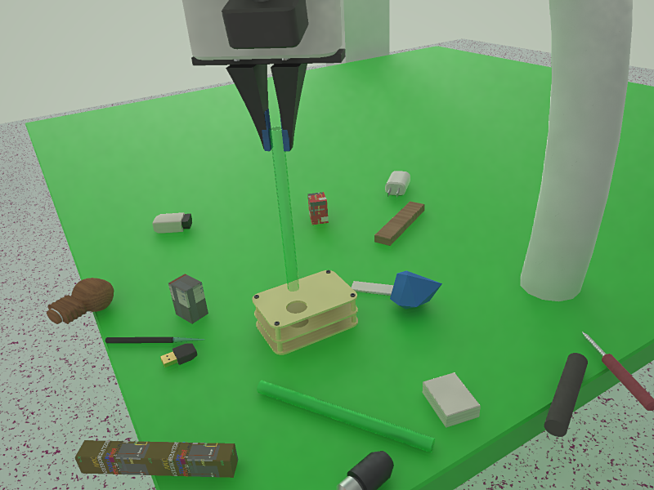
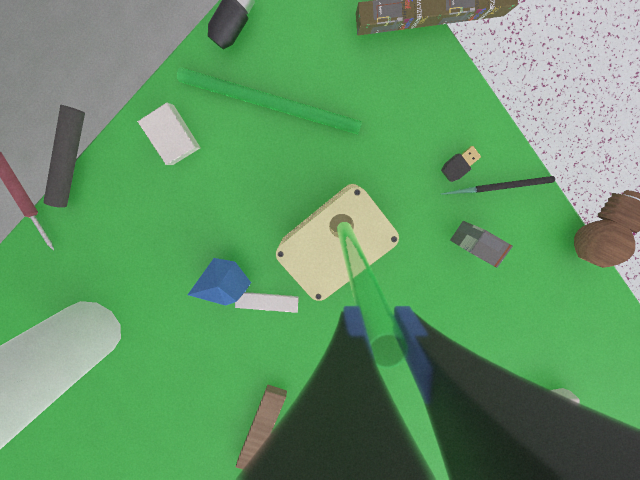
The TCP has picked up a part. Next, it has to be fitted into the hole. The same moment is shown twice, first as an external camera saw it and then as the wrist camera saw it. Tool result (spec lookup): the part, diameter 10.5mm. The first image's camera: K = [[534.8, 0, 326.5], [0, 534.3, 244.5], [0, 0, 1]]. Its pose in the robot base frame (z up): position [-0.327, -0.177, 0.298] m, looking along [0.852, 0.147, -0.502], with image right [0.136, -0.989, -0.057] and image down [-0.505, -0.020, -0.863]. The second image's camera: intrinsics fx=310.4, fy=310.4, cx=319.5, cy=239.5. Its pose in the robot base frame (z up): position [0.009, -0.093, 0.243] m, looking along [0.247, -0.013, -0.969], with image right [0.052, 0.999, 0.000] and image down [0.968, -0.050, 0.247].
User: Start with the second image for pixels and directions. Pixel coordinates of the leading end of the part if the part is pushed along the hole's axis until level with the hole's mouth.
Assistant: x=342, y=222

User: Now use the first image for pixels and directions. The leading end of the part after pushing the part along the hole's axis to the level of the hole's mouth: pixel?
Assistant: x=295, y=308

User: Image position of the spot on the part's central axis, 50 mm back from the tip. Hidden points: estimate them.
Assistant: x=288, y=239

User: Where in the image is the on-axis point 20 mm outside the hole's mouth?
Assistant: x=294, y=289

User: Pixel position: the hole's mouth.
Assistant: x=296, y=306

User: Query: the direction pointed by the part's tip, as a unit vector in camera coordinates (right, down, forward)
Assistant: [0.06, 0.86, 0.50]

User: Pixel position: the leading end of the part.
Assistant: x=293, y=288

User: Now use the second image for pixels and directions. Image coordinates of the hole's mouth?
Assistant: x=341, y=226

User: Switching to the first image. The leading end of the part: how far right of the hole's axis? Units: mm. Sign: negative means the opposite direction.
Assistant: -1

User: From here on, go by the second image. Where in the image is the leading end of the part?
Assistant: x=344, y=228

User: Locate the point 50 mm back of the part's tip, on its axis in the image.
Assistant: x=351, y=248

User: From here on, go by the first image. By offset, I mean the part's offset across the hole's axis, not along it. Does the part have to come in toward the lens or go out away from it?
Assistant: out

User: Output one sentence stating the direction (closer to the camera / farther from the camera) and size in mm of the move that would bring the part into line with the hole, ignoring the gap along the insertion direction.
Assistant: Move it 2 mm farther from the camera.
